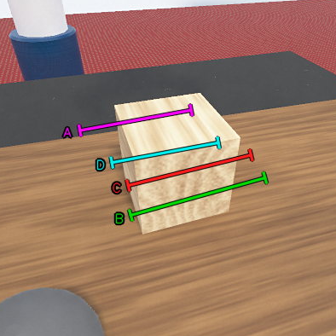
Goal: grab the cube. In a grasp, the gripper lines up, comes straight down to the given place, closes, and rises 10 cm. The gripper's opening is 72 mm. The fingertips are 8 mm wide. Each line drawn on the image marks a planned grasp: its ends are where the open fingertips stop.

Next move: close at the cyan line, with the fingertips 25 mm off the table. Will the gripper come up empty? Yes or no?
No
